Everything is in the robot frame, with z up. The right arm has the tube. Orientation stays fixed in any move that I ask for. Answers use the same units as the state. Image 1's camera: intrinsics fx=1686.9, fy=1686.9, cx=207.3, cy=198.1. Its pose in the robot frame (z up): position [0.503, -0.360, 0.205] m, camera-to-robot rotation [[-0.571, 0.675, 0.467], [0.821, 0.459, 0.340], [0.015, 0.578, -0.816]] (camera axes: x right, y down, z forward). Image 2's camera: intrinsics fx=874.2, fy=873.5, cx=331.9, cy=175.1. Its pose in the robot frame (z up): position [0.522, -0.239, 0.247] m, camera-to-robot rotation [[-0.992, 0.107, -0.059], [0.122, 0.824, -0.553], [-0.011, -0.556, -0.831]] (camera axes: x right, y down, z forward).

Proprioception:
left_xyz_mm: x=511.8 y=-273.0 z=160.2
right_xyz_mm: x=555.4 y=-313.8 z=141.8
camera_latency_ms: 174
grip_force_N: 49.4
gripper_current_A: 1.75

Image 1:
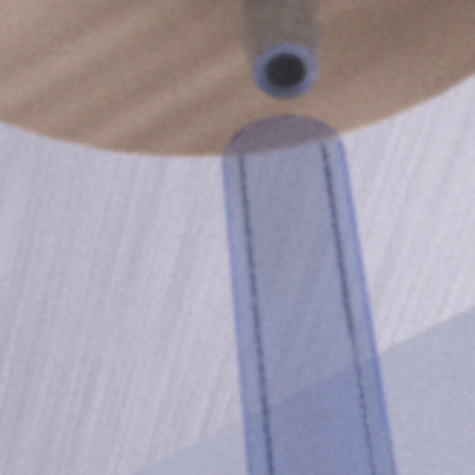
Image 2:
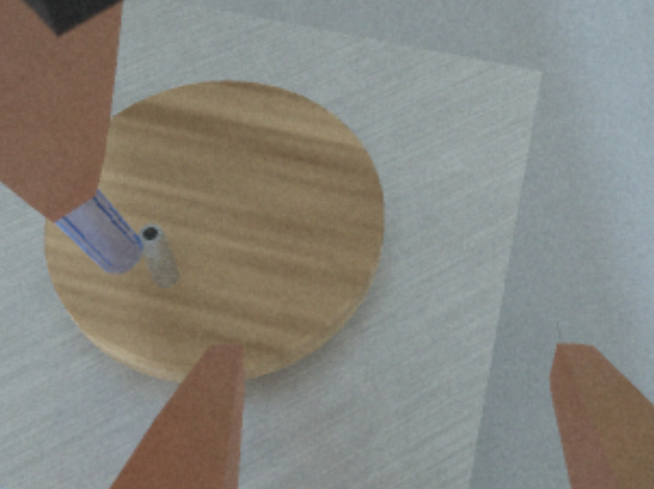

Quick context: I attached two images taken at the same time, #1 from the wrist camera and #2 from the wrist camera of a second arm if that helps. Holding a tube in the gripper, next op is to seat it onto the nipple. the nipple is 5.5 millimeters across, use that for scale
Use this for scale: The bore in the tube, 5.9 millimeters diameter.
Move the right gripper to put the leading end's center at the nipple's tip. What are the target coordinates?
x=550.2 y=-317.4 z=141.0
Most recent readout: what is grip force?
49.4 N
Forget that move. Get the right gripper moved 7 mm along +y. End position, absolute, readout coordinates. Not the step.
x=555.4 y=-306.8 z=141.8
